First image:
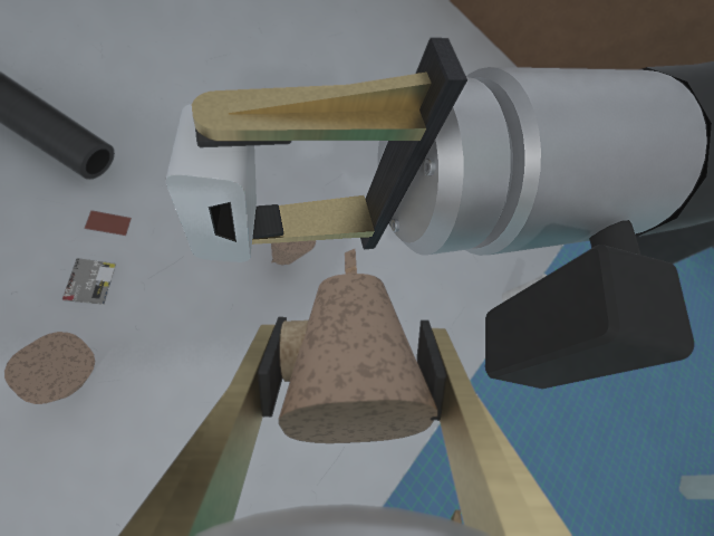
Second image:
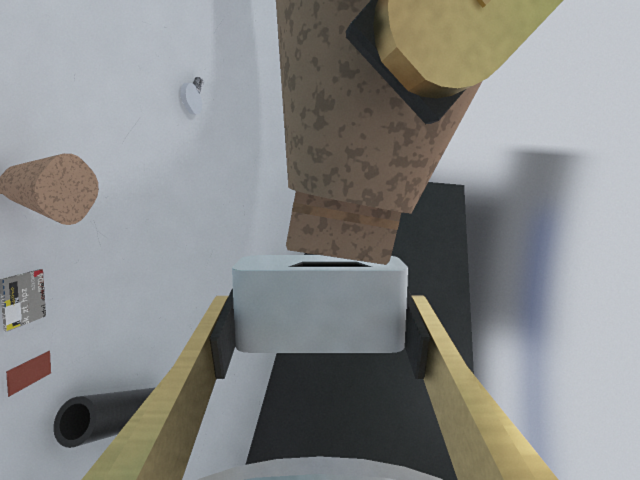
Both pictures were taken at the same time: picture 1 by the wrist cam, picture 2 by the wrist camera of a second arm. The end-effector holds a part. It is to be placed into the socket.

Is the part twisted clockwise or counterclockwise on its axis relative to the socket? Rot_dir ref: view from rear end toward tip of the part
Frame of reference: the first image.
counterclockwise
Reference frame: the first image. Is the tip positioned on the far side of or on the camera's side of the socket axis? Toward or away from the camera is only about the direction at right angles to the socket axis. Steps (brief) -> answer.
The first image: tip at [350, 266], socket at [222, 222]
The second image: tip at [336, 255], socket at [329, 264]
Let g be the gap along the axis, d the offset away from the first image's camera, and s the offset to the right in the first image
s ≈ 36.3 mm
In the first image it looks 6.0 mm out along the axis: 0.87 g + 0.49 d - 0.09 s = 6.0
In the second image it looks 1.0 mm across the axis (right is positive): -1.0 d + 0.05 s = 1.0
Solving: g = 10.2 mm, d = 0.8 mm
Final answer: far side
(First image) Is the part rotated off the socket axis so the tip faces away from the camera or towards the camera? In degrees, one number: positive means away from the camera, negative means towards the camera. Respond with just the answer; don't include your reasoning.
+11
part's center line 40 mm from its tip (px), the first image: [357, 408]
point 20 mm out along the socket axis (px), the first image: [212, 289]
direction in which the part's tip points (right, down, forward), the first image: [-0.05, -0.81, 0.58]
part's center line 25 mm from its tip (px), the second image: [369, 95]
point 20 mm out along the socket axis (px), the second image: [330, 189]
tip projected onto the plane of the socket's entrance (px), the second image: [335, 316]
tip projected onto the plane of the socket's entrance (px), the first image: [349, 234]
